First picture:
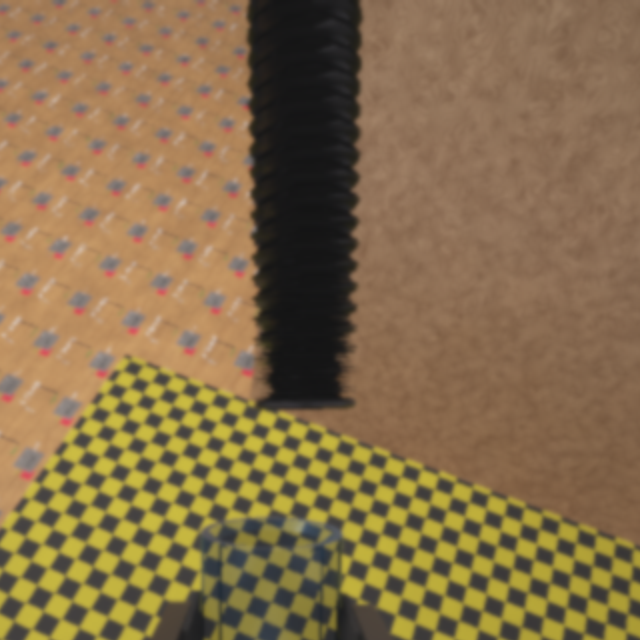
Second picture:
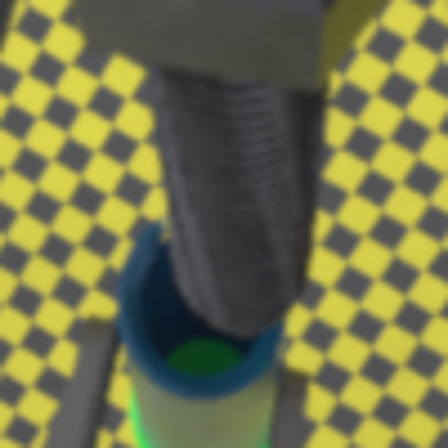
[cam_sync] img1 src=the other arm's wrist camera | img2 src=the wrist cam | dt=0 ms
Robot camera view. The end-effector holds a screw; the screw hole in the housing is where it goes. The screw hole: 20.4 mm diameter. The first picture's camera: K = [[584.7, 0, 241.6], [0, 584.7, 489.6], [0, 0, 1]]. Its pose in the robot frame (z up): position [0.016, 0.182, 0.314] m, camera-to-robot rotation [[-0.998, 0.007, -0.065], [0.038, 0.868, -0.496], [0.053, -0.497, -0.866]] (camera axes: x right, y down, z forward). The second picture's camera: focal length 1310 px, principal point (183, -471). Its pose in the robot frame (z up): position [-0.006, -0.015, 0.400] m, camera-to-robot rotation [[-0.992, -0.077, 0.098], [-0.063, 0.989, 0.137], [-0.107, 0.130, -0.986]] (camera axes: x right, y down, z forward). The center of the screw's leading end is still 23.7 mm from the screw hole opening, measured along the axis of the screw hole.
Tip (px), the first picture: (304, 408)
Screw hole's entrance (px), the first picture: (271, 531)
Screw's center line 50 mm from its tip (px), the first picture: (304, 121)
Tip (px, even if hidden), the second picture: (243, 258)
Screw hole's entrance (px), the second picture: (202, 298)
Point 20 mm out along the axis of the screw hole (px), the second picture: (201, 262)
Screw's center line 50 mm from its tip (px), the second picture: (240, 135)
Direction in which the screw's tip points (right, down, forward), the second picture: [0.04, 0.69, 0.72]
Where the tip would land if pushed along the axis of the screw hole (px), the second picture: (241, 301)
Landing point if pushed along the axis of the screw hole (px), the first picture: (302, 530)
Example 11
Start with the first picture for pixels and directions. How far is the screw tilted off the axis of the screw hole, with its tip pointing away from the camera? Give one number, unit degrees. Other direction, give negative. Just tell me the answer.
0
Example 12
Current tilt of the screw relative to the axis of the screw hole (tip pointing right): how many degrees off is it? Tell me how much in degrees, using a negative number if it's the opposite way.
1
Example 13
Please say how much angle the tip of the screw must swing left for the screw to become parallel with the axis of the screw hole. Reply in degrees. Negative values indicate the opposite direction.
1
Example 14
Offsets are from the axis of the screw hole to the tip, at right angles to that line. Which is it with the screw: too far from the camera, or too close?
Too far from the camera, 1 mm.
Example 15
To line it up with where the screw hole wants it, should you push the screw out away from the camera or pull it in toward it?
Pull in
